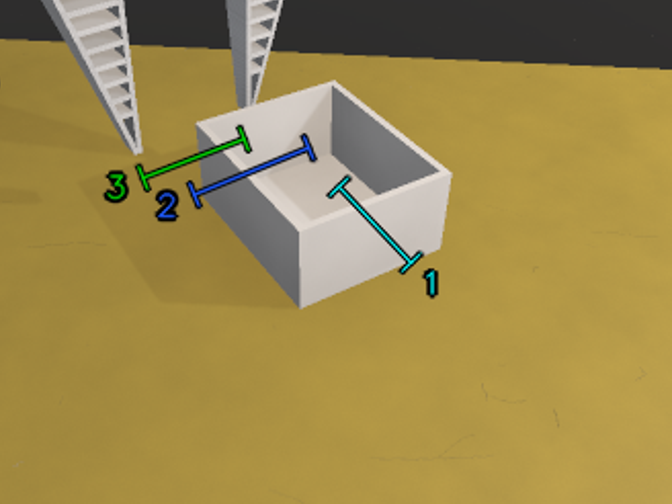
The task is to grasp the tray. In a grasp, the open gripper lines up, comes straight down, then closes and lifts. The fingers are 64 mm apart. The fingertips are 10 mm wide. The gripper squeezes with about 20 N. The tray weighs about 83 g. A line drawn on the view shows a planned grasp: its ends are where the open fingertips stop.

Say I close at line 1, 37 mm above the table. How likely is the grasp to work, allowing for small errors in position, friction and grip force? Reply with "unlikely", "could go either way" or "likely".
likely
